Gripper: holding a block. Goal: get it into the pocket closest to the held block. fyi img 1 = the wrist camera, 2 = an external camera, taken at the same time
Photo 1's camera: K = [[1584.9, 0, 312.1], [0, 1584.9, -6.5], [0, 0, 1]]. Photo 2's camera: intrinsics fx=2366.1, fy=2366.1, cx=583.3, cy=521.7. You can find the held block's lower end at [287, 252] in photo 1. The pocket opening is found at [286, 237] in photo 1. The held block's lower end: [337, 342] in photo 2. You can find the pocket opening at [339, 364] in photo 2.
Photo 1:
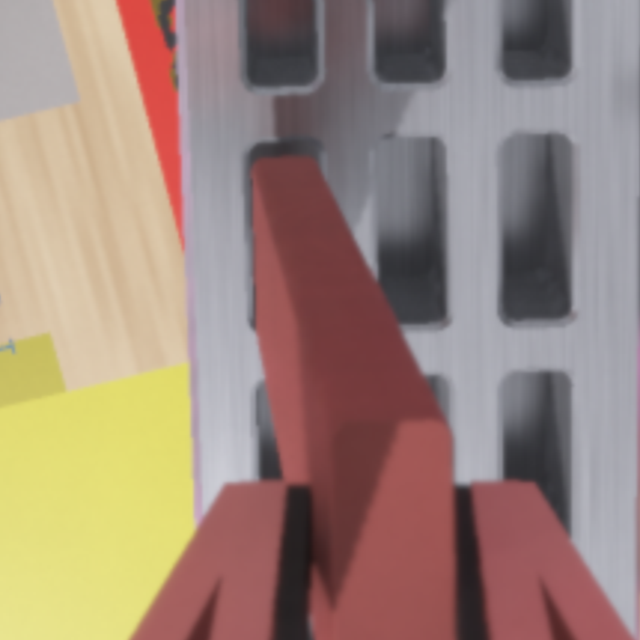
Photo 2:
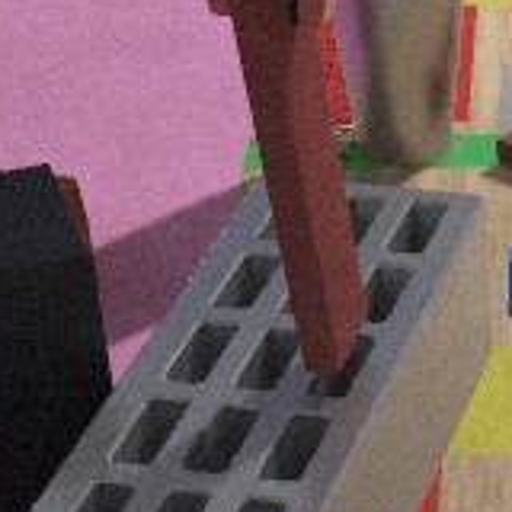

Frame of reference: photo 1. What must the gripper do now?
Swing the block's back end 4° left and 4° away from the camera, pivoting on its tip. Then push it straight in.

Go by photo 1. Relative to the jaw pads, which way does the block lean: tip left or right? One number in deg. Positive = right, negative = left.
-7
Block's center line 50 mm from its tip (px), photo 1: [335, 407]
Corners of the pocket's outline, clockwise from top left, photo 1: [248, 143], [320, 141], [324, 329], [253, 331]
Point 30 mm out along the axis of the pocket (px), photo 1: [290, 334]
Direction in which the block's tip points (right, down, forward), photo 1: [-0.09, -0.08, 0.99]
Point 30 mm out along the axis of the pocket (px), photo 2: [327, 230]
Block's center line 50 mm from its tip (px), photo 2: [292, 117]
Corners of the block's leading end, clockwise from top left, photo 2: [335, 310], [370, 311], [339, 375], [303, 373]
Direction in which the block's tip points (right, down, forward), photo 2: [0.10, 0.77, 0.63]
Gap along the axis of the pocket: 5.3 mm
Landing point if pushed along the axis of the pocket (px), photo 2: [339, 364]
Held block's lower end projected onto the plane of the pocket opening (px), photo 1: [286, 237]
